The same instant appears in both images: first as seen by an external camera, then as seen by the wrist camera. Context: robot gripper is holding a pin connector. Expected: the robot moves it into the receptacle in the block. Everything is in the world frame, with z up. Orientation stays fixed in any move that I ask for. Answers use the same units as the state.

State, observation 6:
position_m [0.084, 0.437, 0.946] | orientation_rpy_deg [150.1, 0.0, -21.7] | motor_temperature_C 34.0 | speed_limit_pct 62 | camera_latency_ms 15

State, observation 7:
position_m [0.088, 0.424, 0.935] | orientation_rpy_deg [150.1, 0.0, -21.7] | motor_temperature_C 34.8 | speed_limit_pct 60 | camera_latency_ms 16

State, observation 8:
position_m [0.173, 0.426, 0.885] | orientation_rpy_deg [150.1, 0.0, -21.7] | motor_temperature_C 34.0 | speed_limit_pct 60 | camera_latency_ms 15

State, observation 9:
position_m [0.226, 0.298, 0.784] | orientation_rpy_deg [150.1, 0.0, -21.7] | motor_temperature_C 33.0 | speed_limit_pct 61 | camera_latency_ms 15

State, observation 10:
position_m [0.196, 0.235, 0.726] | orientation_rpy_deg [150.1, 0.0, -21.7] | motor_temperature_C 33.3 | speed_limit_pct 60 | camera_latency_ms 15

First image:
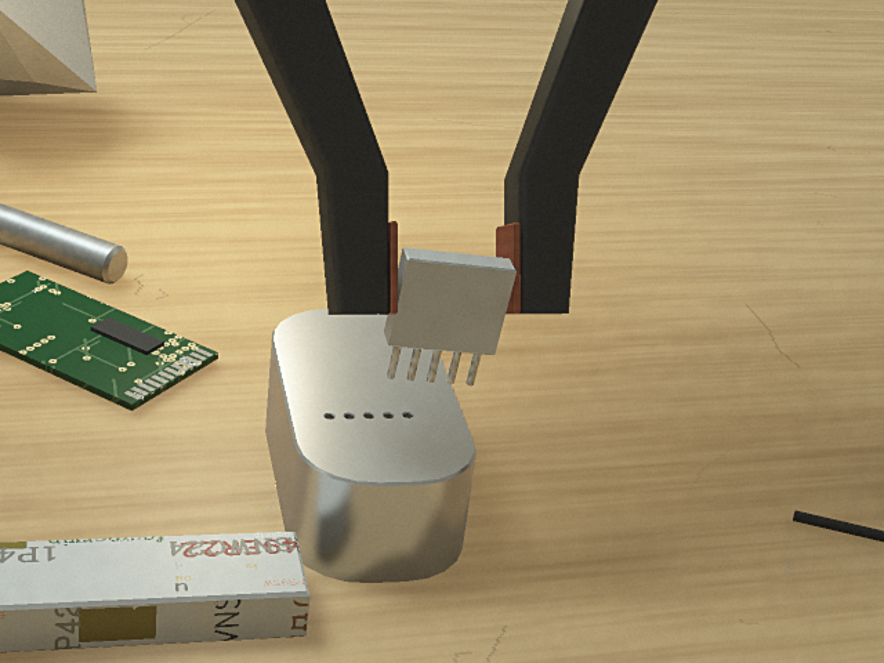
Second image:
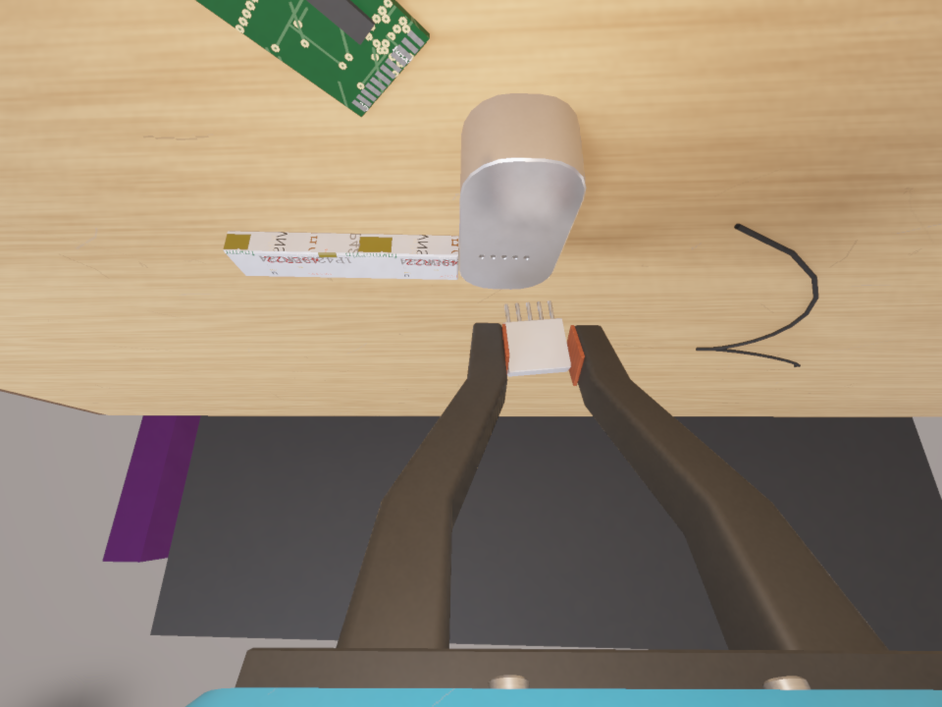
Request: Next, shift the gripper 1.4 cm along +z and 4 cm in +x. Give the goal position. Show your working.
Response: Now at [0.196, 0.235, 0.726]
Move by [0.040, 0.000, 0.014]
x: 0.196 + 0.040 = 0.236
y: 0.235 + 0.000 = 0.235
z: 0.726 + 0.014 = 0.740
Answer: [0.236, 0.235, 0.740]

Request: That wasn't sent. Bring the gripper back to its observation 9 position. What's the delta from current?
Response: [0.030, 0.063, 0.058]

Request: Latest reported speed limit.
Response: 60%

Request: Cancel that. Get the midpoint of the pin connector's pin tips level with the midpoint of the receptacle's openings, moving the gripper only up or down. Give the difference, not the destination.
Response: [0.000, 0.000, -0.012]
